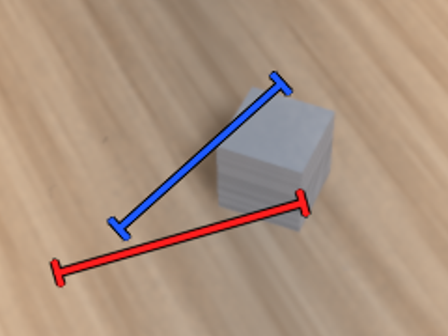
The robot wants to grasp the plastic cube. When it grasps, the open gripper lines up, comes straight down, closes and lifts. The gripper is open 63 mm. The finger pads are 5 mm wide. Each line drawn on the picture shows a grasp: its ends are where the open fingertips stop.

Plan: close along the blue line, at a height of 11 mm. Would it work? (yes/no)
no
